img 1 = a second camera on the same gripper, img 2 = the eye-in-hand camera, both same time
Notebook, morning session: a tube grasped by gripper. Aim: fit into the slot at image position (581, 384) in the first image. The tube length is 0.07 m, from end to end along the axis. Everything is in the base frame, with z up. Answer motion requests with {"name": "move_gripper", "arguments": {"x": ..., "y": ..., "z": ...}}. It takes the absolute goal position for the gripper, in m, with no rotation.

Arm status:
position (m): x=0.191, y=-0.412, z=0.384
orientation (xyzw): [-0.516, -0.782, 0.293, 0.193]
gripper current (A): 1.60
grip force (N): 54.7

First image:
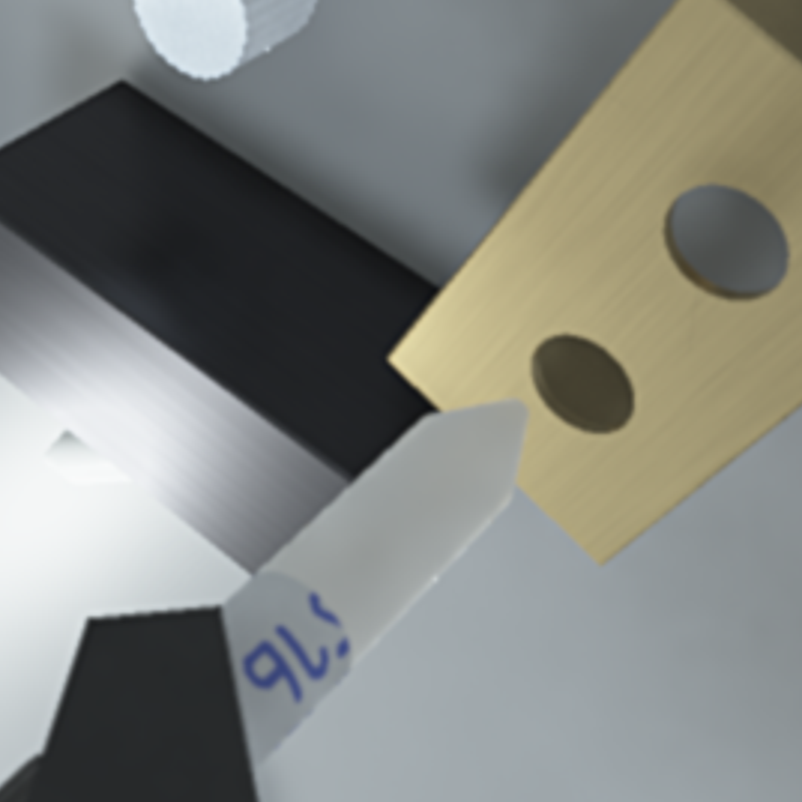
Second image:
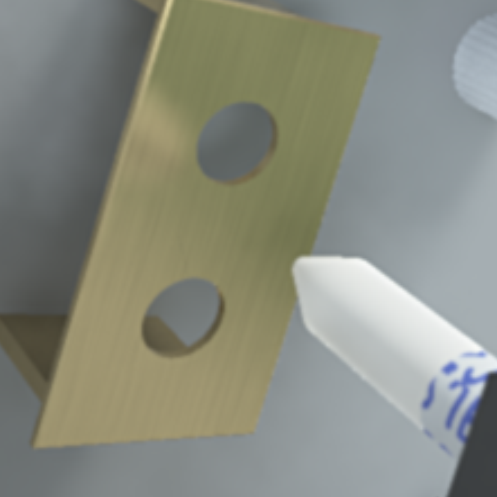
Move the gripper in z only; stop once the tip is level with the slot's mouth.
{"name": "move_gripper", "arguments": {"x": 0.191, "y": -0.412, "z": 0.365}}

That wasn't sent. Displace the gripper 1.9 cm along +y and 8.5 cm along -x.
{"name": "move_gripper", "arguments": {"x": 0.106, "y": -0.393, "z": 0.384}}

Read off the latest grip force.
54.7 N
